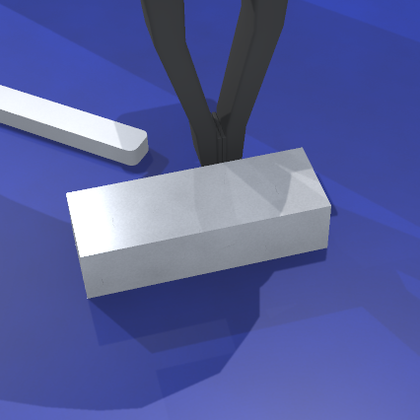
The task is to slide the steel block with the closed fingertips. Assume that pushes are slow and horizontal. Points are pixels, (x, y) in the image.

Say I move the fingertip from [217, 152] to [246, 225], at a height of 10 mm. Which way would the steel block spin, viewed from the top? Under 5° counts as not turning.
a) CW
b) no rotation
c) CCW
a
